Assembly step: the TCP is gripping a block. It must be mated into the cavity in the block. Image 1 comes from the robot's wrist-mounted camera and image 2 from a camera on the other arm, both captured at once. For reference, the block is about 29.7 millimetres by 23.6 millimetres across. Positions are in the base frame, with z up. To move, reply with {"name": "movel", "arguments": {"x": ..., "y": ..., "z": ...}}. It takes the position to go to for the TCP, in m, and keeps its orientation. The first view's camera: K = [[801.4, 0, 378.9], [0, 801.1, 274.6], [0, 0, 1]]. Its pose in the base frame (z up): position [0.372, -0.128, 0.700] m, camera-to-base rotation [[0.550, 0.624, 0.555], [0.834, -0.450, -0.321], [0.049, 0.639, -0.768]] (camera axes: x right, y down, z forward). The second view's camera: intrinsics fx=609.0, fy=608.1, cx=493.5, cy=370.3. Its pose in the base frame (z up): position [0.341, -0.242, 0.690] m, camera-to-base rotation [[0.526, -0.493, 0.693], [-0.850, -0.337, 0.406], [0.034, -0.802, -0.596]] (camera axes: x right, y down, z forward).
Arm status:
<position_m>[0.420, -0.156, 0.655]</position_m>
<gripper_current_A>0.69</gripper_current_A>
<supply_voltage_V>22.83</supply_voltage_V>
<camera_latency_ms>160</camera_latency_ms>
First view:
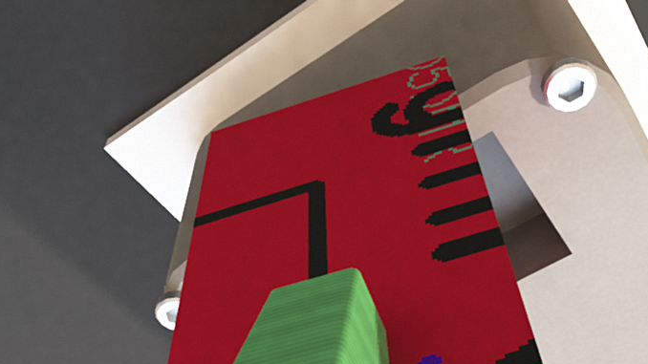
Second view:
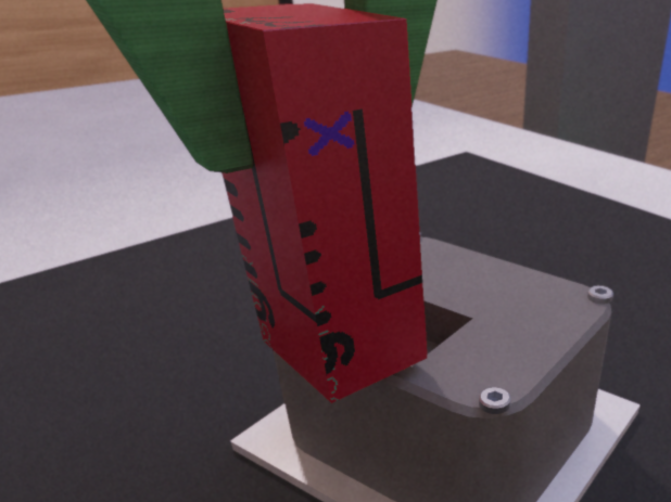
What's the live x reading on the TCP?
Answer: 0.420
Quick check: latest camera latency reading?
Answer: 160 ms
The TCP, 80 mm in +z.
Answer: {"name": "movel", "arguments": {"x": 0.420, "y": -0.156, "z": 0.735}}
